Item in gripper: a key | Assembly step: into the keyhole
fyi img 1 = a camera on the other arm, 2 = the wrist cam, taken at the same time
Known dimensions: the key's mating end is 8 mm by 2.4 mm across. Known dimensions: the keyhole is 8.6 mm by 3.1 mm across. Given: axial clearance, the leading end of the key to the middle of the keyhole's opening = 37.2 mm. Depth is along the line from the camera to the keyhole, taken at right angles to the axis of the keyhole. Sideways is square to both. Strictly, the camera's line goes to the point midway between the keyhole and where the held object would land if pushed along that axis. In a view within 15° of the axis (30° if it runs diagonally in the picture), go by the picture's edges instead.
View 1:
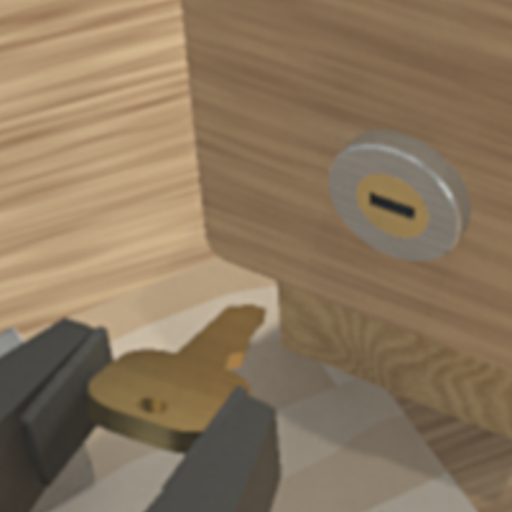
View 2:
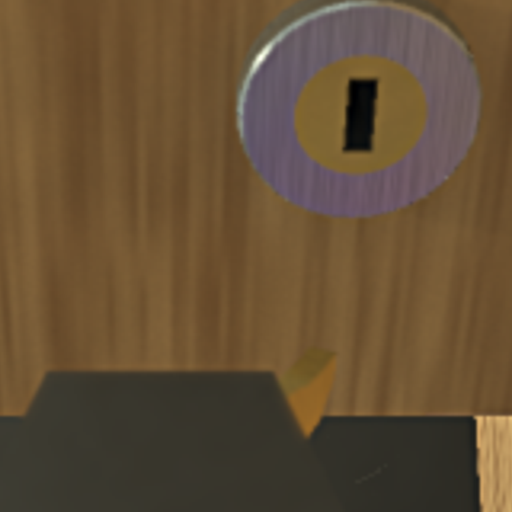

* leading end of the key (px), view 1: (258, 313)
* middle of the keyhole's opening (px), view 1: (392, 206)
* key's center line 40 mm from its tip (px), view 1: (145, 422)
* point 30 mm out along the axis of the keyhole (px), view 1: (307, 321)
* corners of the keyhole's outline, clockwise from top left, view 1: (369, 191), (415, 207), (414, 220), (369, 204)
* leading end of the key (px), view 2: (322, 361)
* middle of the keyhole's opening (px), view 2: (360, 116)
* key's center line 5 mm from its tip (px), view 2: (301, 387)
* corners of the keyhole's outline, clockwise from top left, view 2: (348, 78), (378, 78), (371, 152), (342, 152)
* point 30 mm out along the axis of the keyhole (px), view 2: (396, 274)
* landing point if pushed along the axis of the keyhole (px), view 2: (292, 152)
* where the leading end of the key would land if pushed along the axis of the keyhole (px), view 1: (370, 168)
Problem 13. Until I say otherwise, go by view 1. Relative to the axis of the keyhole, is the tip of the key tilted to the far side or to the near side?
far side
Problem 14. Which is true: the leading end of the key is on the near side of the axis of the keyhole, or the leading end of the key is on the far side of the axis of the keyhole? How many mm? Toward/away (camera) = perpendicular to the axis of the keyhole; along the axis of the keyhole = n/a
near side, 4.4 mm
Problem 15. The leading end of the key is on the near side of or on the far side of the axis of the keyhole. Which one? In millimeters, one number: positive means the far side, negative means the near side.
-4.4
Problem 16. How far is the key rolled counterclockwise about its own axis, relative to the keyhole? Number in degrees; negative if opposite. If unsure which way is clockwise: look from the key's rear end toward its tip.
0
